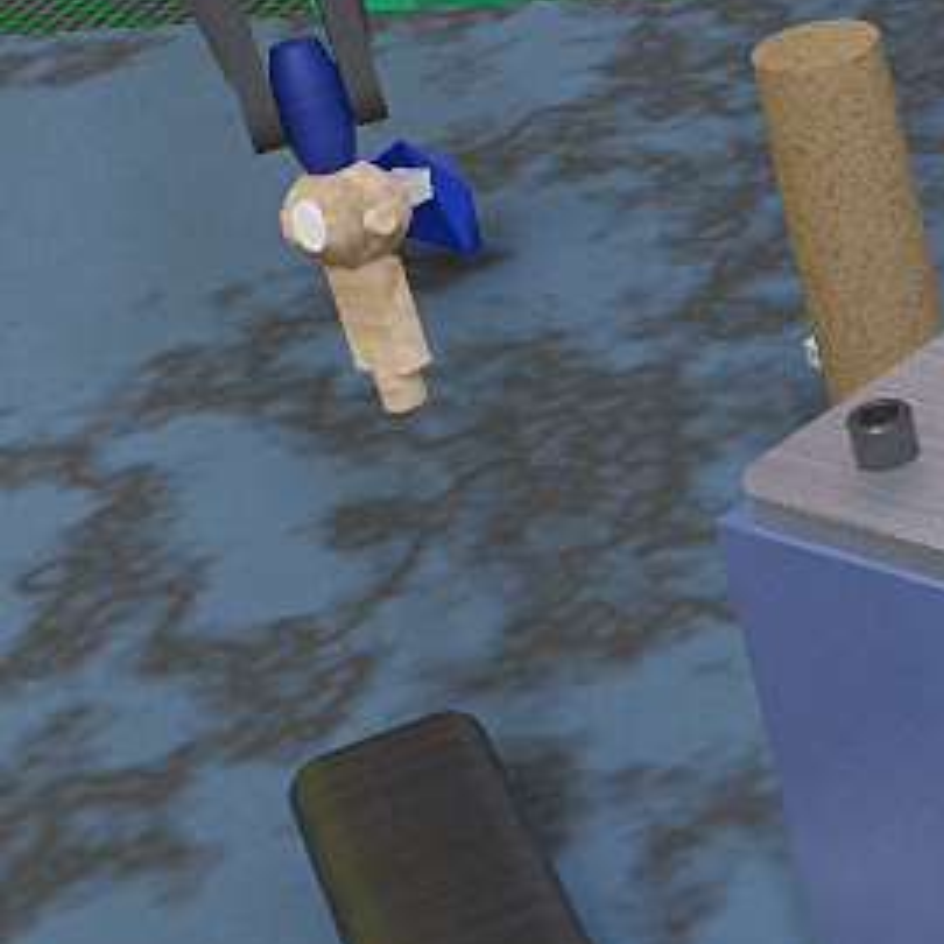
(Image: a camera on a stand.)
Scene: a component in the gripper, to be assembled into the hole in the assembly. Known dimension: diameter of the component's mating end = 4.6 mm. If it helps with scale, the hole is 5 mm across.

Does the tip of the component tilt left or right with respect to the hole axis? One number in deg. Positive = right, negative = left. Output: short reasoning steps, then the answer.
Tip at [406, 403]
30 mm back along its center line: [324, 142]
If it were straight, that would be at [332, 152]
The difference has a component of 8.5 px left
At about 10.13 px/mm, that's 8.5 / 10.13 = 0.8 mm
Its back end leans asin(0.8 / 30) = 2° that way, so its tip points right
=> 2

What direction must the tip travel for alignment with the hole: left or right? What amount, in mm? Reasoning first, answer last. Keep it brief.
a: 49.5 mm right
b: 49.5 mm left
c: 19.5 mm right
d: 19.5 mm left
Tip at [406, 403], hole at [878, 413]
Gap along the axis ≈ 24.2 mm
Pushed straight in, it lands at [462, 593]
Its miss has a component of 447.3 px left
Scale that way ≈ 9.04 px/mm
Offset = 447.3 / 9.04 = 49.5 mm
=> a

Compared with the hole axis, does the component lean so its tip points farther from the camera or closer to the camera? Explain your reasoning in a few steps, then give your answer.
Tip at [406, 403]
30 mm back along its center line: [324, 142]
If it were straight, that would be at [332, 152]
The difference has a component of 14.2 px farther from the camera
At about 3.5 px/mm, that's 14.2 / 3.5 = 4.1 mm
Its back end leans asin(4.1 / 30) = 8° that way, so its tip points closer to the camera
=> closer

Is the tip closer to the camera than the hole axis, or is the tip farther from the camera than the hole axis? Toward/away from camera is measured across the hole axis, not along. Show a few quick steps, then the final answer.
Tip at [406, 403], hole at [878, 413]
Gap along the axis ≈ 24.2 mm
Pushed straight in, it lands at [462, 593]
Its miss has a component of 65.9 px closer to the camera
Scale that way ≈ 4.12 px/mm
Offset = 65.9 / 4.12 = 16.0 mm
=> closer
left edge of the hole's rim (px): [857, 419]
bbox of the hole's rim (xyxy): [857, 403, 899, 424]
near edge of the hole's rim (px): [881, 422]
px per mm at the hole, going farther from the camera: 3.9
